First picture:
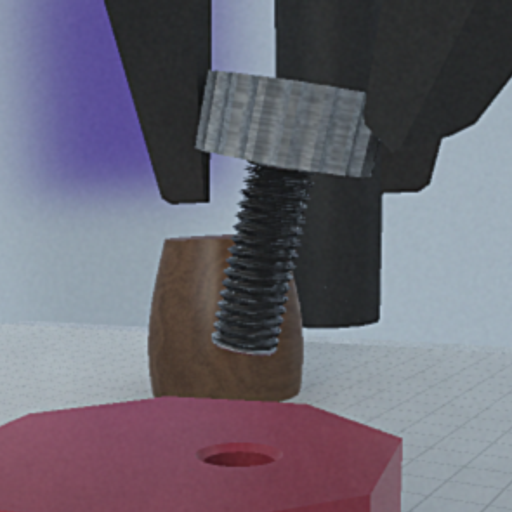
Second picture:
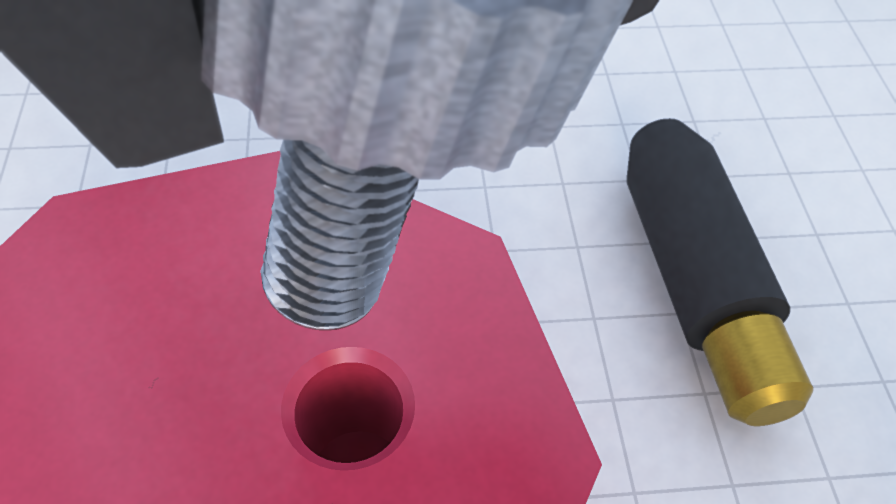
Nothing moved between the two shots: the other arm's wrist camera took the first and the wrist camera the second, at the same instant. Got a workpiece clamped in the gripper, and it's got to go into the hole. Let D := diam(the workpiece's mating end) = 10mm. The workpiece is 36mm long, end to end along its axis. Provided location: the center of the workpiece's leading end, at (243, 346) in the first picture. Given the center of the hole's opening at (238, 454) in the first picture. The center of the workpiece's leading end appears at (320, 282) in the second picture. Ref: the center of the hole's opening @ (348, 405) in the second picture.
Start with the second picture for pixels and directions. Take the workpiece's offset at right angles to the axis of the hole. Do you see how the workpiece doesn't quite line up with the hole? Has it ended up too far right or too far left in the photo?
It's ended up too far left.

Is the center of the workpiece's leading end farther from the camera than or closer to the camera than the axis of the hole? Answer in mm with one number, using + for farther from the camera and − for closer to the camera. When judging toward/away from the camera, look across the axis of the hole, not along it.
4.2

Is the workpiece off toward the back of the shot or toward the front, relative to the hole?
Toward the back

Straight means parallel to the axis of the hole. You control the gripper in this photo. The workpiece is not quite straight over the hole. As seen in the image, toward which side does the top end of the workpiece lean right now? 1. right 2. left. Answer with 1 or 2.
1

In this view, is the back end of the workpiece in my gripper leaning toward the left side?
No
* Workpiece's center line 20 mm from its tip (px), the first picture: (271, 208)
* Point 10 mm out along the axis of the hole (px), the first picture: (237, 387)
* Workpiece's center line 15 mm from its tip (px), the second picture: (352, 158)
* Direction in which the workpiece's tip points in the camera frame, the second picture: [-0.26, 0.60, 0.76]
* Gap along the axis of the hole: 15.2 mm
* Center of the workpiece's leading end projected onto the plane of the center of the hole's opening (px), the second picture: (334, 368)
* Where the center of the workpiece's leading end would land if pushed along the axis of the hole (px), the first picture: (244, 446)

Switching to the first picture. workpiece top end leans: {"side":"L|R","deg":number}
{"side":"R","deg":12}
